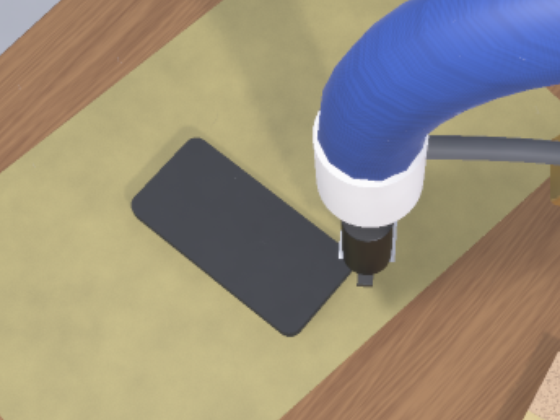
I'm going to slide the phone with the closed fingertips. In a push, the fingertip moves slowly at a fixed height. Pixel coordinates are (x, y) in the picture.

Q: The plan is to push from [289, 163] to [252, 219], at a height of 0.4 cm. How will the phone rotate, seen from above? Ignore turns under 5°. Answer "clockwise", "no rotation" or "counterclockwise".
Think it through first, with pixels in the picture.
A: In the picture, it goes mostly down.
The center of mass is at [241, 234].
The push's line passes through the center of mass.
Pushing down, through the center of mass, slides it with almost no turn.
Answer: no rotation
